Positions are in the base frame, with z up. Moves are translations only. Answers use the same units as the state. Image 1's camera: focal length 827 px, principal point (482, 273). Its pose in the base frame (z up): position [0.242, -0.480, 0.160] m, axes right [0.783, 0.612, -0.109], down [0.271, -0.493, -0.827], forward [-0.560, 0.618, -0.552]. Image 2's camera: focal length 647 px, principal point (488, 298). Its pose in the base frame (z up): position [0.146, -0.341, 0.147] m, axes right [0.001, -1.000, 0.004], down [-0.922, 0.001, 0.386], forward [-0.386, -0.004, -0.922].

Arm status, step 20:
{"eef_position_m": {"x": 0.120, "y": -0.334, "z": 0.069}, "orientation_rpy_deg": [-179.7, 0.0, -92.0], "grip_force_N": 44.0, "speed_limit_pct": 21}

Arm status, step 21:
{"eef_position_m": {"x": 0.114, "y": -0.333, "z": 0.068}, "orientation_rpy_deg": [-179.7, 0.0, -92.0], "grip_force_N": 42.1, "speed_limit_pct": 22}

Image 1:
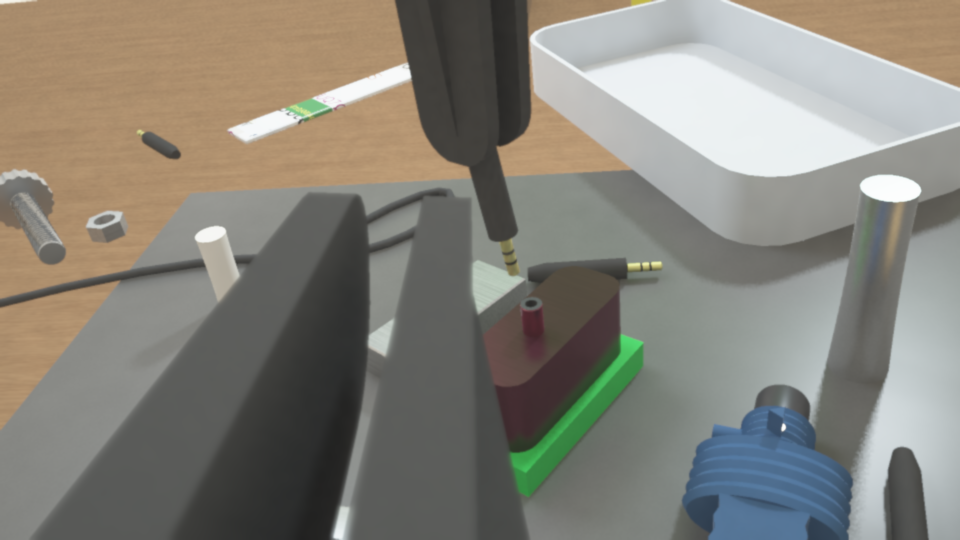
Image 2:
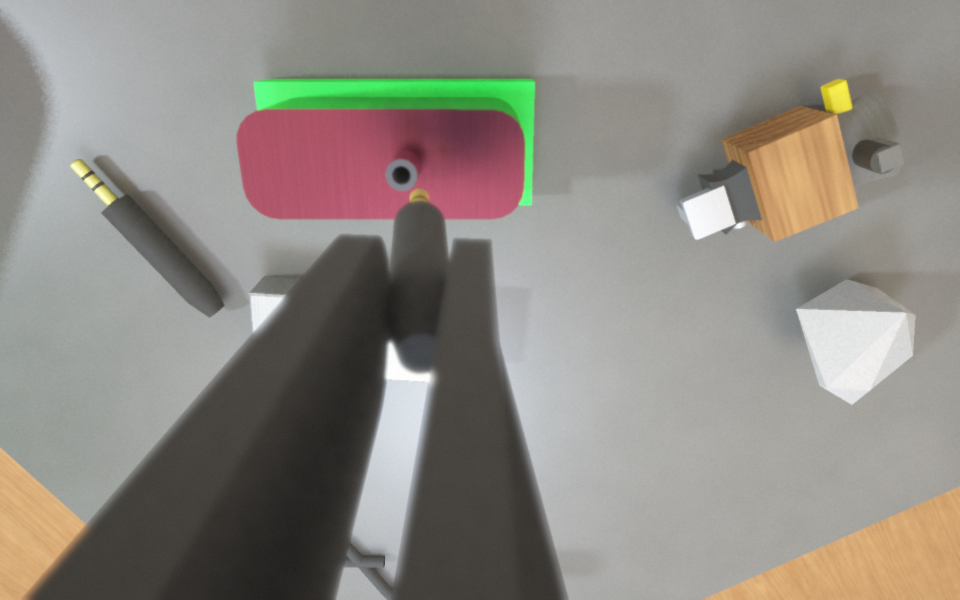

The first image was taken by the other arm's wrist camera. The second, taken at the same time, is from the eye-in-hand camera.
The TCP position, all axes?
{"x": 0.114, "y": -0.333, "z": 0.068}
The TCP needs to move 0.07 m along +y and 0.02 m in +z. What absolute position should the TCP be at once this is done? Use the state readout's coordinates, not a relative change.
{"x": 0.114, "y": -0.263, "z": 0.088}
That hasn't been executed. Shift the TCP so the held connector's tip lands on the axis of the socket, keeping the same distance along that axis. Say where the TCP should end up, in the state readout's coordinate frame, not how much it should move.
{"x": 0.115, "y": -0.328, "z": 0.068}
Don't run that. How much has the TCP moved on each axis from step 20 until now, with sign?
{"x": -0.006, "y": 0.001, "z": -0.001}
